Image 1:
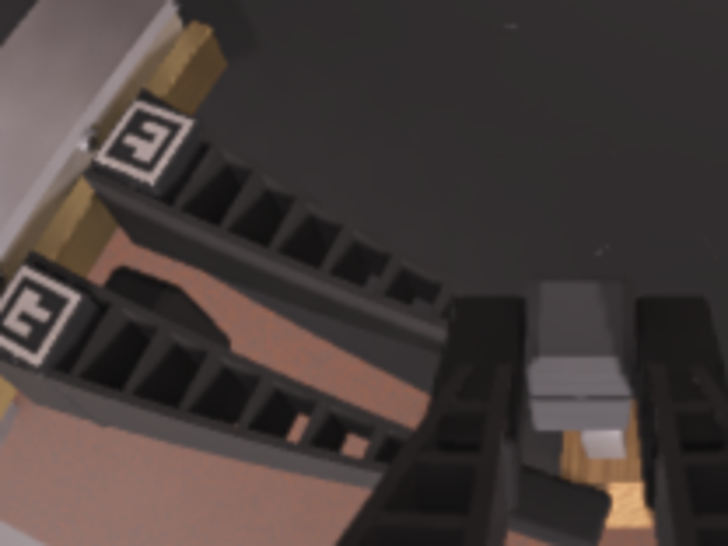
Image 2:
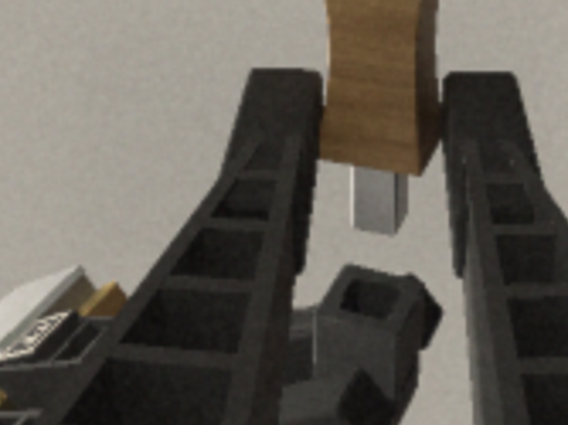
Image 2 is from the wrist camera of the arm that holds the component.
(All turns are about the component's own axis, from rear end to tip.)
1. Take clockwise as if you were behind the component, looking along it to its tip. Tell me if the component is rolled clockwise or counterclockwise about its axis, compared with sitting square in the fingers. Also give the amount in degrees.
16.6 degrees clockwise
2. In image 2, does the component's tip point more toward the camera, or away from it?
away
